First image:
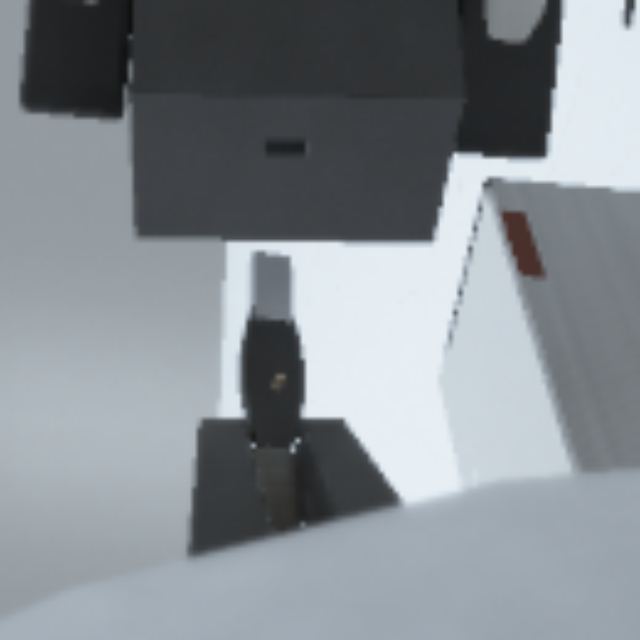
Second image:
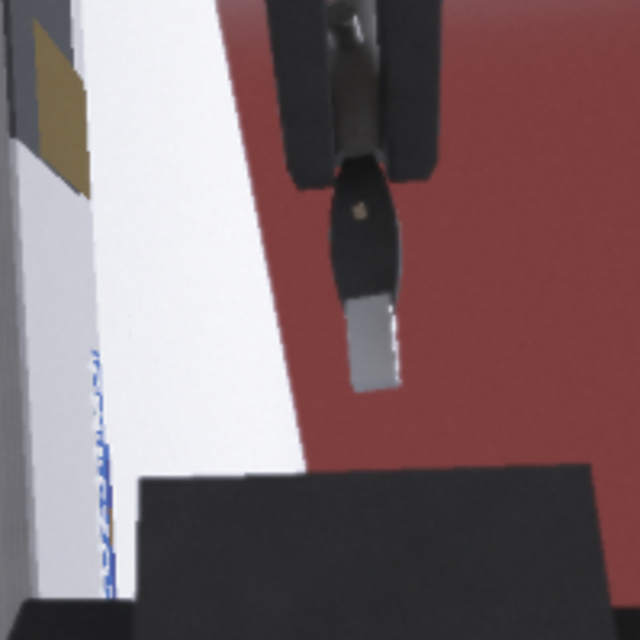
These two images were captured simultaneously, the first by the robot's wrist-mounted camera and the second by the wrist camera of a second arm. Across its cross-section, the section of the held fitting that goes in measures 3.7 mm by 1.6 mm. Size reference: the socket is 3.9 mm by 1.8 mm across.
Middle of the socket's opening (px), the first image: [285, 147]
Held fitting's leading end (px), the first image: [270, 258]
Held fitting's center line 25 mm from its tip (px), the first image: [273, 491]
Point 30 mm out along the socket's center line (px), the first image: [287, 420]
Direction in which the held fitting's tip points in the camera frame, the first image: [0.03, -0.81, 0.59]
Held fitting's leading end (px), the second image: [375, 385]
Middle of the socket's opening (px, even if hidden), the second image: [366, 516]
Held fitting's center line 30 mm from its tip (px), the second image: [352, 80]
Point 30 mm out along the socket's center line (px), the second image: [346, 190]
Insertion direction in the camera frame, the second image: [0.03, 0.89, -0.46]
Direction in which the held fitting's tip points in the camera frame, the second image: [0.03, 0.91, -0.41]
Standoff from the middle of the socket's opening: 11.9 mm
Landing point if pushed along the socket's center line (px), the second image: [385, 523]
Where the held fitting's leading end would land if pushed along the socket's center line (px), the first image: [270, 156]
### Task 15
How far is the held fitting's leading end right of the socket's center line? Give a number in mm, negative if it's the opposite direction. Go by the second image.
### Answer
1.3
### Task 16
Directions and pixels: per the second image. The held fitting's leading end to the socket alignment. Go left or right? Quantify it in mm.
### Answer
Left, 1.3 mm
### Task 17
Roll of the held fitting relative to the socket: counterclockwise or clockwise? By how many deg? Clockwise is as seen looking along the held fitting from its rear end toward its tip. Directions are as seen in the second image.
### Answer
Can't tell exactly from this view: somewhere between 36° clockwise and 3° clockwise. A closer look or another angle would help.
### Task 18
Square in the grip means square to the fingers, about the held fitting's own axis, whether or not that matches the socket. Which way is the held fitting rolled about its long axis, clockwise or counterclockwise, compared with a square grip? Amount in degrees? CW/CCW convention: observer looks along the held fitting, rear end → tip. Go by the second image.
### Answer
Hard to tell from this view: somewhere between 32° clockwise and 0°. A closer look or another angle would help.
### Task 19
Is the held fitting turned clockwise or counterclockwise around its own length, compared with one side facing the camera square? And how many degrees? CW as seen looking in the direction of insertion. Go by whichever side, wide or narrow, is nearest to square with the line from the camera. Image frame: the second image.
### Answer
Can't tell exactly from this view: probably between 28° clockwise and 4° counterclockwise. A closer look or another angle would help.
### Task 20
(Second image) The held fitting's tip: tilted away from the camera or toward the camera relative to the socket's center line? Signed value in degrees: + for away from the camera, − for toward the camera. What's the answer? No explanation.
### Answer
3
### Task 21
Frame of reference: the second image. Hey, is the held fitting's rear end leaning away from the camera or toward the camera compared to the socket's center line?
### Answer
Toward
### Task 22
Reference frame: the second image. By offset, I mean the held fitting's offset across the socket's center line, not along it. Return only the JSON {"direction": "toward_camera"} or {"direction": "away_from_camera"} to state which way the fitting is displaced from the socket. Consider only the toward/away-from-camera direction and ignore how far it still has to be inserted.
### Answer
{"direction": "away_from_camera"}
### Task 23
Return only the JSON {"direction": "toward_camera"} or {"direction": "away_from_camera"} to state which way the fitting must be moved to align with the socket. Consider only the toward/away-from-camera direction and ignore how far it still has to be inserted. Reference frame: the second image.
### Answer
{"direction": "toward_camera"}
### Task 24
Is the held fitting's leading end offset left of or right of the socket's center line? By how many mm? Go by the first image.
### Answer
Left, 1.5 mm
